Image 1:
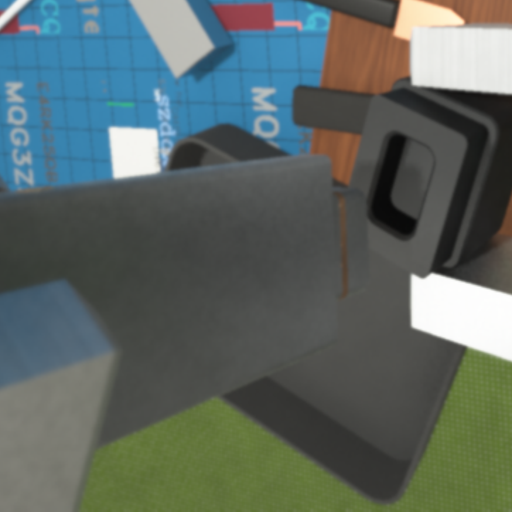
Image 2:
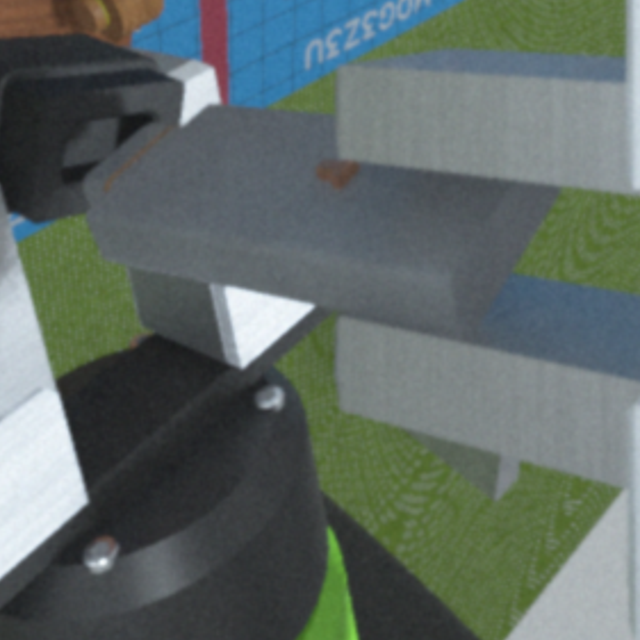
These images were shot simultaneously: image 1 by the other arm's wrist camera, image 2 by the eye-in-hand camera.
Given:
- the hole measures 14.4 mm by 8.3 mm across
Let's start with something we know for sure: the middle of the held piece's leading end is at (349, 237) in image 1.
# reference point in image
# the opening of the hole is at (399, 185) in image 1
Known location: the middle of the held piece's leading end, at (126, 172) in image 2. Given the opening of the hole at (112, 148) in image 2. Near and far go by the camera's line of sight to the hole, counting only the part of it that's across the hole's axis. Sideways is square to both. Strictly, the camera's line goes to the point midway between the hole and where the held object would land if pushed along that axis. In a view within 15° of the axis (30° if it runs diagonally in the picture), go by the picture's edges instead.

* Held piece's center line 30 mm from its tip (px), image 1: (139, 294)
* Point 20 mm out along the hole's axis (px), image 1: (311, 231)
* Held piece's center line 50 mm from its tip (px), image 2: (468, 223)
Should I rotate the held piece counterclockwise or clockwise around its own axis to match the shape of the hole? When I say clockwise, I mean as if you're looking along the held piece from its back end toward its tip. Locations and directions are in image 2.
Clockwise
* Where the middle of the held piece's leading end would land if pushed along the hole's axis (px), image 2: (80, 150)
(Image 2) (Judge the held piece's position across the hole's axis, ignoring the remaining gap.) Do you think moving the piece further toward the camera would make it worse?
Yes
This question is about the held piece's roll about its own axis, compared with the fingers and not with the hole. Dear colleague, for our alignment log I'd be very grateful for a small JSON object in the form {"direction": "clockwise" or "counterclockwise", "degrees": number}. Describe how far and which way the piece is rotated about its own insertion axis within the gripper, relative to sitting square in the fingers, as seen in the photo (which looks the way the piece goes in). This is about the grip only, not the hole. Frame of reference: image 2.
{"direction": "counterclockwise", "degrees": 27}
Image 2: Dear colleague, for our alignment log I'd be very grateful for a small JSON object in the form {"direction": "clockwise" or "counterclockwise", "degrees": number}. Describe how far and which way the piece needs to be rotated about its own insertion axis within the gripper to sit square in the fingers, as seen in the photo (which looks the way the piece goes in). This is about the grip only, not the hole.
{"direction": "clockwise", "degrees": 27}
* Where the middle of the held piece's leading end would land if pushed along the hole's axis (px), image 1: (387, 215)
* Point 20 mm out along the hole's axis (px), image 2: (213, 194)
